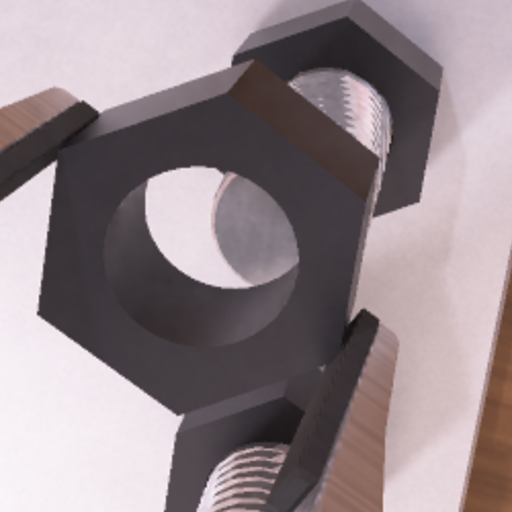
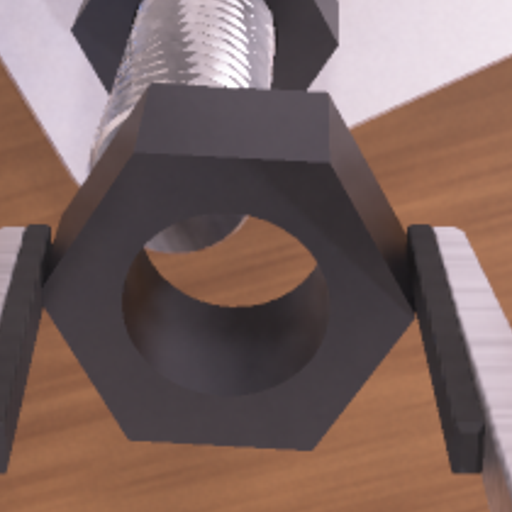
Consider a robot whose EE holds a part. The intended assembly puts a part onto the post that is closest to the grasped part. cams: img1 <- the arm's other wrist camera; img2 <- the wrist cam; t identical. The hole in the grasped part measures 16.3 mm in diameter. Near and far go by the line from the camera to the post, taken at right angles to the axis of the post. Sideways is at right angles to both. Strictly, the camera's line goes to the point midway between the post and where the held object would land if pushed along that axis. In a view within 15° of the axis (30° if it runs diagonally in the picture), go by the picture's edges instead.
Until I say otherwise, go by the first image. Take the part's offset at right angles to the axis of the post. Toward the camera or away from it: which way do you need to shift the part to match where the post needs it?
Away

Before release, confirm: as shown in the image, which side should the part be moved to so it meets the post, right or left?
Right

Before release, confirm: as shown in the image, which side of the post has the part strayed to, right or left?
Left
